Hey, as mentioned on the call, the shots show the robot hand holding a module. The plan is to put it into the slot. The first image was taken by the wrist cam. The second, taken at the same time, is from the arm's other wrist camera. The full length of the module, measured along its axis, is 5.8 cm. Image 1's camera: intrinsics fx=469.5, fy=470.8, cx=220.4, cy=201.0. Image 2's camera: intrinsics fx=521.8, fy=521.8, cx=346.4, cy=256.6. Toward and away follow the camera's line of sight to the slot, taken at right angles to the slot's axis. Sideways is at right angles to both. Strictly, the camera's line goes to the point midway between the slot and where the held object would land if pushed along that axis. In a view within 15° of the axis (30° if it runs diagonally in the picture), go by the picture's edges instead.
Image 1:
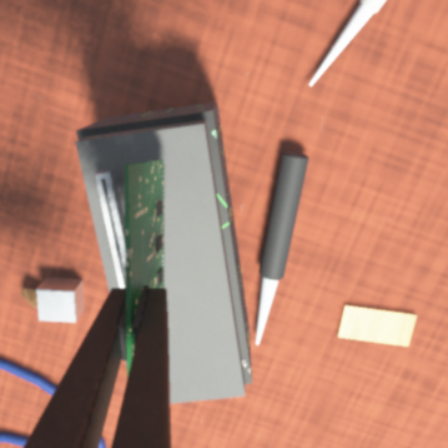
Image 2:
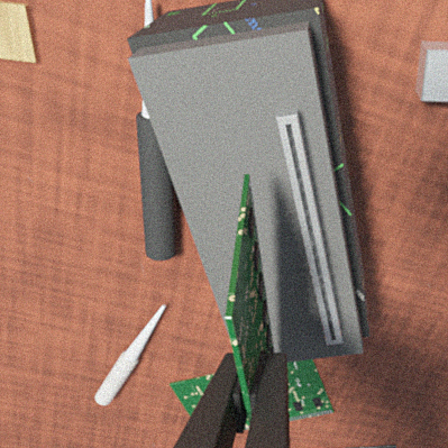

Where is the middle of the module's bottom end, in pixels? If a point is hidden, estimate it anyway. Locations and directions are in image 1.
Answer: [163, 271]

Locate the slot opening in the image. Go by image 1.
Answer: [125, 280]

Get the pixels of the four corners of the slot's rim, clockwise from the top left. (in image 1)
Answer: [101, 183], [106, 183], [145, 366], [141, 367]

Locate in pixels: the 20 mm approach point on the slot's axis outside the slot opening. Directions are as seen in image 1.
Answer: [114, 301]

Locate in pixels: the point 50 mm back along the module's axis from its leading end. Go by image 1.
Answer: [134, 311]

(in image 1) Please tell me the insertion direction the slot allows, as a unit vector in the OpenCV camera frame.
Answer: [0.03, -0.28, 0.96]

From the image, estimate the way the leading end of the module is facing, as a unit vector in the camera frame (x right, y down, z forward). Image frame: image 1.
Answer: [0.06, -0.12, 0.99]

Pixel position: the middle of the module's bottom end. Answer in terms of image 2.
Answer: [262, 282]

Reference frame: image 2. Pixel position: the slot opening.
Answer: [314, 246]

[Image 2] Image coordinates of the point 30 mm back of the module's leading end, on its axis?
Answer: [257, 347]

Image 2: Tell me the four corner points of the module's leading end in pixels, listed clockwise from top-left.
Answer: [245, 180], [250, 180], [275, 355], [271, 355]

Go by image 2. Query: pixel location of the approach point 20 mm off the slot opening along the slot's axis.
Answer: [313, 278]

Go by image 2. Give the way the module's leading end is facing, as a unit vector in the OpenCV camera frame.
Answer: [-0.06, -0.68, 0.73]

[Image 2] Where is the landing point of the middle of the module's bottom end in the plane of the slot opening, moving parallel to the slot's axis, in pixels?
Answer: [265, 267]

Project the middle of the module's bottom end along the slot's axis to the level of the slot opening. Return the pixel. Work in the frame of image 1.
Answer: [166, 262]

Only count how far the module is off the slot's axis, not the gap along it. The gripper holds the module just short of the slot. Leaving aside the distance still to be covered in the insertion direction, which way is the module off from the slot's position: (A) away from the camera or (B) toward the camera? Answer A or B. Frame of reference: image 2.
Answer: A

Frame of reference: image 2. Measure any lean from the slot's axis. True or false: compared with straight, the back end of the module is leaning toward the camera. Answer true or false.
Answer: false

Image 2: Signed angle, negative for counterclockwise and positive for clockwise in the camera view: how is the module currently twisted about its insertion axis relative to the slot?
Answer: 8°

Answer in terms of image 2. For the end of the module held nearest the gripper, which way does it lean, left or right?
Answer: right

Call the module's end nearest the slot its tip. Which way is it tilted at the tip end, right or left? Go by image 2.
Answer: left
